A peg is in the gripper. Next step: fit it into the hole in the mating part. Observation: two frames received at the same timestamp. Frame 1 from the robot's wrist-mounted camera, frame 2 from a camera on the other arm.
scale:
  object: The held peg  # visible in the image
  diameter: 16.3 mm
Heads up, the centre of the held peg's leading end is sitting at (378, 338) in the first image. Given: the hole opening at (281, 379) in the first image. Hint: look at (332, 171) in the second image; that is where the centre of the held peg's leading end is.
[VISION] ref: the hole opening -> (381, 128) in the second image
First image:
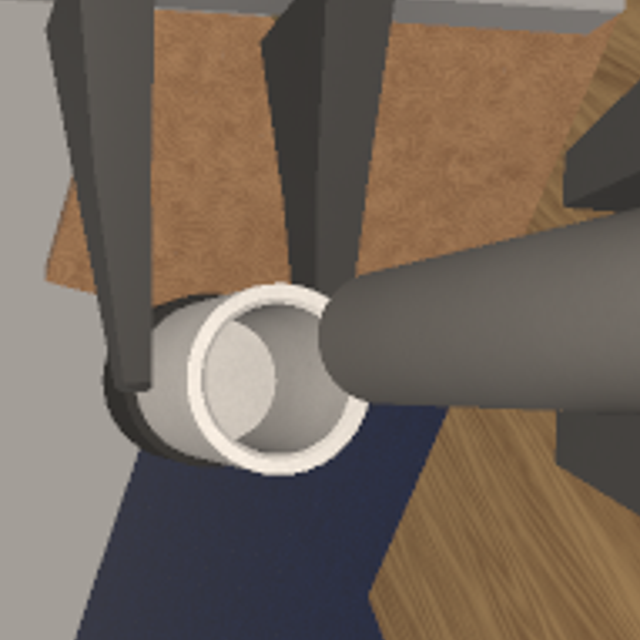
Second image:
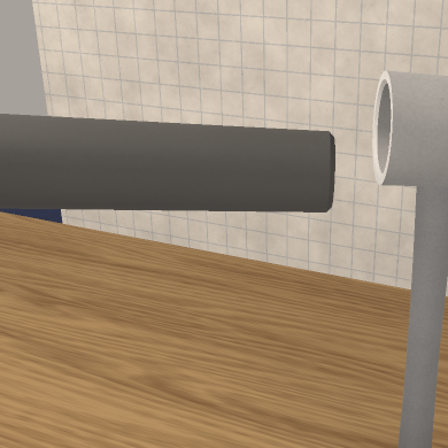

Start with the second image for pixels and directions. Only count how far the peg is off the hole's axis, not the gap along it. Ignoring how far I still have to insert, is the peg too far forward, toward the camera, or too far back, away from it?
It's too far forward.
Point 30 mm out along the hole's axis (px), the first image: (355, 377)
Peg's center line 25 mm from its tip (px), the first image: (457, 330)
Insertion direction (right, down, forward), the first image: [-0.31, 0.00, 0.95]
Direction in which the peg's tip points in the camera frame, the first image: [-0.31, 0.00, 0.95]
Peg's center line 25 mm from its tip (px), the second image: (198, 167)
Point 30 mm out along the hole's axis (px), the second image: (234, 120)
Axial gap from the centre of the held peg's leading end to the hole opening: 10.5 mm
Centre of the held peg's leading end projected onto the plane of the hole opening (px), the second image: (383, 173)
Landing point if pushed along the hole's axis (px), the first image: (351, 340)
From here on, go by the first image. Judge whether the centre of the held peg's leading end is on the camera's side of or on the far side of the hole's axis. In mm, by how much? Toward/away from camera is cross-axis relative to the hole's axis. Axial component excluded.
9.9 mm to the far side
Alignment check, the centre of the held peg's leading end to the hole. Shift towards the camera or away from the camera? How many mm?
9.9 mm towards
